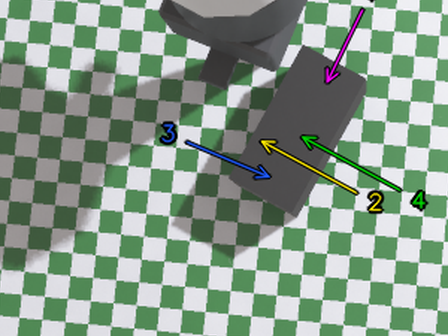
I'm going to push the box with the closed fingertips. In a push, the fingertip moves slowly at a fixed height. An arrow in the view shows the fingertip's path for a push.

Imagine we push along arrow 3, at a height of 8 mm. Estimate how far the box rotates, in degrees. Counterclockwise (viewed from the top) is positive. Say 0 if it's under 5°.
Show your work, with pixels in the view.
The push goes from (186, 142) to (268, 176).
In the view, it goes mostly right.
The center of mass is at (299, 133).
The push's line passes below the center of mass.
Pushing right, below the center of mass, turns it counterclockwise.
Answer: 21
